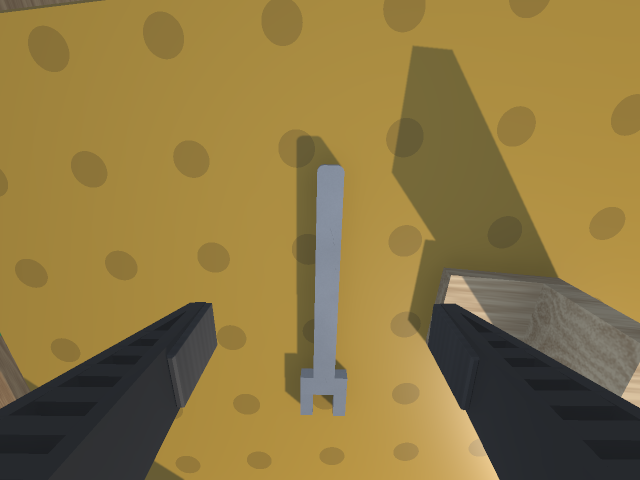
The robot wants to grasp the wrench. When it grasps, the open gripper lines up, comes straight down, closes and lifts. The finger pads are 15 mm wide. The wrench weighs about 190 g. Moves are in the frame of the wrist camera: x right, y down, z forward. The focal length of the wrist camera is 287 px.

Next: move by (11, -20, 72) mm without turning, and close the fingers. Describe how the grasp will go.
The fingers miss it, and close on air.

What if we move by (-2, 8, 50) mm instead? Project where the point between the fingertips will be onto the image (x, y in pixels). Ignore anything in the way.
(318, 309)

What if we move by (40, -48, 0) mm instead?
(456, 162)

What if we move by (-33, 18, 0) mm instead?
(211, 383)

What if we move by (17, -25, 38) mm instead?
(360, 240)

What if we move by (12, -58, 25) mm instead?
(353, 155)
